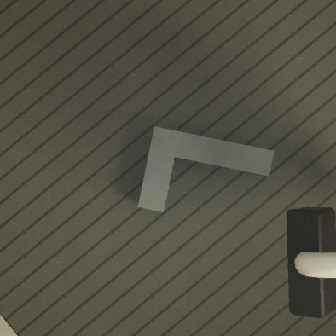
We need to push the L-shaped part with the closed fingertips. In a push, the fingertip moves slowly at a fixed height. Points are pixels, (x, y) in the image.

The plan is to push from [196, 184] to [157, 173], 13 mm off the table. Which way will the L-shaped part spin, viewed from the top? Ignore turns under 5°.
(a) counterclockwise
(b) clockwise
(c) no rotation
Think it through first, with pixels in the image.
In the image, it goes mostly left.
The center of mass is at [194, 161].
The push's line passes below the center of mass.
Pushing left, below the center of mass, turns it clockwise.
Answer: b
